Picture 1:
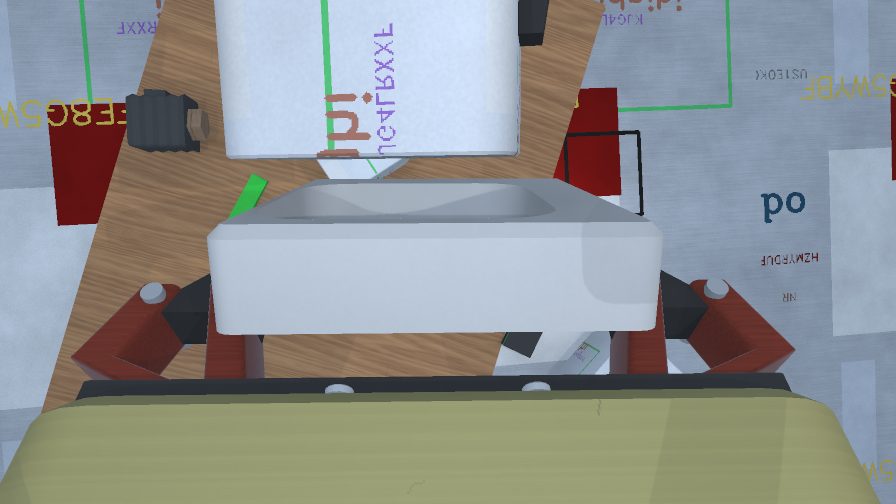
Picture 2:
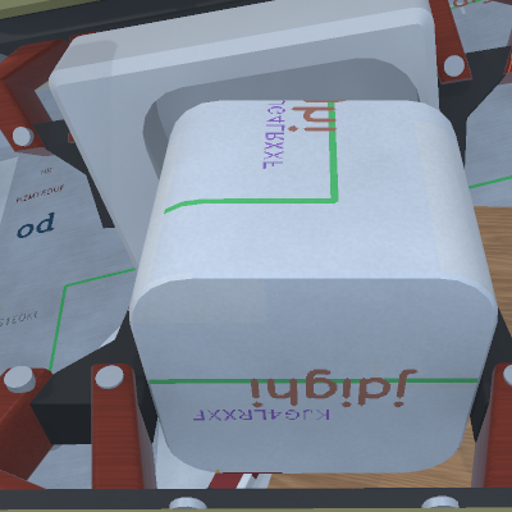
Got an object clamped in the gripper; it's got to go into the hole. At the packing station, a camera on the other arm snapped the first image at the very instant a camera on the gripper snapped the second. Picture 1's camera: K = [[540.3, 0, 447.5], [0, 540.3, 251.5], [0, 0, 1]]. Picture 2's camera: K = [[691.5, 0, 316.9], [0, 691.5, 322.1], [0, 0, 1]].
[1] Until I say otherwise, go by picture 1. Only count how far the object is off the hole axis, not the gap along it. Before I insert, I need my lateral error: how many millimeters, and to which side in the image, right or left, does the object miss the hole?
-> 4.3 mm, left
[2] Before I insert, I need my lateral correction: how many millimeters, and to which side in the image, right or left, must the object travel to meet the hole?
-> 4.3 mm, right
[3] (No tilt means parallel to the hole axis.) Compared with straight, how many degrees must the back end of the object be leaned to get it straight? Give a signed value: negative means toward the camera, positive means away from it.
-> -4°
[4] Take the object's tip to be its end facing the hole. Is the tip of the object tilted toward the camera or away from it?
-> toward
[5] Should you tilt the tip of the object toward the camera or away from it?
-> away
